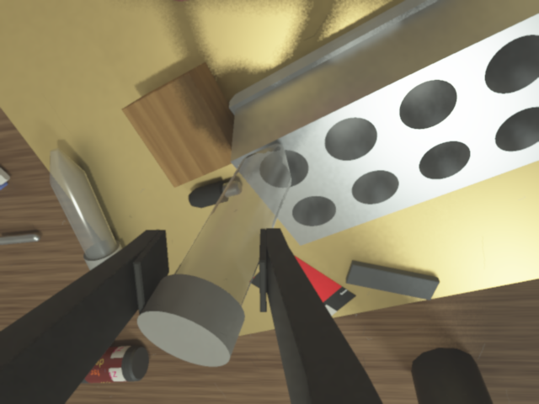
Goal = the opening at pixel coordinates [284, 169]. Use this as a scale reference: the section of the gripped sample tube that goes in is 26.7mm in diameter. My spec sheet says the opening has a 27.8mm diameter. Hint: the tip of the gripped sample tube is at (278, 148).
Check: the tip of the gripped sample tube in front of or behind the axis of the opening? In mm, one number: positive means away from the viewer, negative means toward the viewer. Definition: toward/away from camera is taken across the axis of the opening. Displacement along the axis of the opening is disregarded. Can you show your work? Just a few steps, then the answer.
Leading end at (278, 148), opening at (284, 169)
Gap along the axis ≈ 1.2 mm
Pushed straight in, it lands at (278, 147)
Its miss has a component of 22.6 px toward the viewer
Scale that way ≈ 1.44 px/mm
Offset = 22.6 / 1.44 = 15.7 mm
=> -15.7
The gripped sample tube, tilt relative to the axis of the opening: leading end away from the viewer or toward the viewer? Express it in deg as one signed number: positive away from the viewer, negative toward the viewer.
3
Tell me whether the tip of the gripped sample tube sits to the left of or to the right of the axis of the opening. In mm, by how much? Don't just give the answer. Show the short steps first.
Leading end at (278, 148), opening at (284, 169)
Gap along the axis ≈ 1.2 mm
Pushed straight in, it lands at (278, 147)
Its miss has a component of 4.5 px to the left
Scale that way ≈ 1.82 px/mm
Offset = 4.5 / 1.82 = 2.5 mm
=> left, 2.5 mm
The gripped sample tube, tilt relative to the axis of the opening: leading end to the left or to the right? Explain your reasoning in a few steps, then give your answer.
Leading end at (278, 148)
50 mm back along its center line: (246, 211)
If it were straight, that would be at (282, 218)
The difference has a component of 34.6 px to the left
At about 2.29 px/mm, that's 34.6 / 2.29 = 15.1 mm
Its back end leans asin(15.1 / 50) = 18° that way, so its leading end points to the right
=> right
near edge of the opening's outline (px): (282, 150)
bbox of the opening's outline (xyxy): [259, 150, 308, 187]
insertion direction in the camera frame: [-0.02, -0.71, 0.71]
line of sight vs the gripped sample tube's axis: 38°
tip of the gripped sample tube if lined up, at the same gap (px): (284, 171)
